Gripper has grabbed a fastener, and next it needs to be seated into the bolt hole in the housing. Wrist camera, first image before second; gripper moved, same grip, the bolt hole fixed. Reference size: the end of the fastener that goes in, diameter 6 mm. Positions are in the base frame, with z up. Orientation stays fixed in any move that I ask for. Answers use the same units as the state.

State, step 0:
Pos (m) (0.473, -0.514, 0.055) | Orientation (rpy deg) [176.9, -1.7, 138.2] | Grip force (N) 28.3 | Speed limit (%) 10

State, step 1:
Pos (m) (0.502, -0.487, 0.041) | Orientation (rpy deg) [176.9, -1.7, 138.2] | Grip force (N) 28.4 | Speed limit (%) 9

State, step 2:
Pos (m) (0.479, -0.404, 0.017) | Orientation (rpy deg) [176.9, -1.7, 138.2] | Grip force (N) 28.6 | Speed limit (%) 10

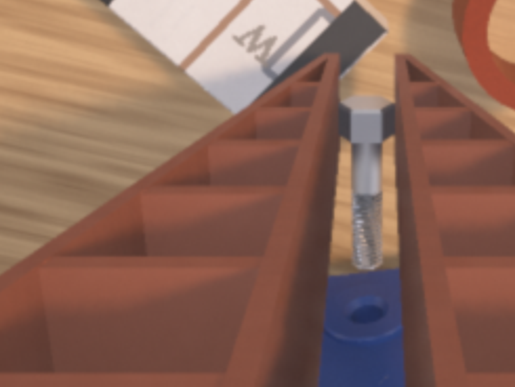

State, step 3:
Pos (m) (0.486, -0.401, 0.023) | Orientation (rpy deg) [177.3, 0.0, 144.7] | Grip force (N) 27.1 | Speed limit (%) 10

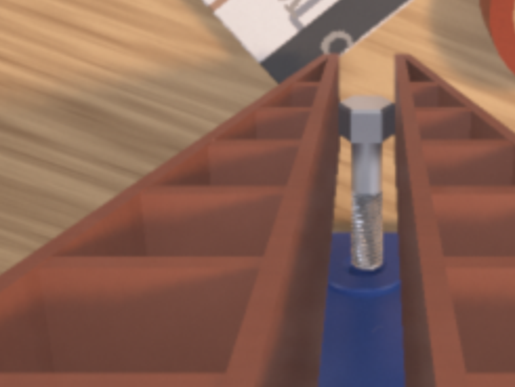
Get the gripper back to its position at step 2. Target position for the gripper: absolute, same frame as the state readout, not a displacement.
(0.479, -0.404, 0.017)

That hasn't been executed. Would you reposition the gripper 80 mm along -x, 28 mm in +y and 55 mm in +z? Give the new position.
(0.406, -0.373, 0.078)
